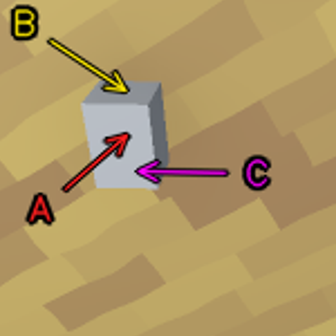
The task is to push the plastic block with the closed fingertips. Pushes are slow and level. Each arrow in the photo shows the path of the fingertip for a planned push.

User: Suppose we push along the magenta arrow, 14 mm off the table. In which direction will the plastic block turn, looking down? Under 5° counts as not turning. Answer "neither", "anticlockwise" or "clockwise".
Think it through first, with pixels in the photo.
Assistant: The push goes from (225, 173) to (139, 171).
In the photo, it goes mostly left.
The center of mass is at (128, 134).
The push's line passes below the center of mass.
Pushing left, below the center of mass, turns it clockwise.
Answer: clockwise
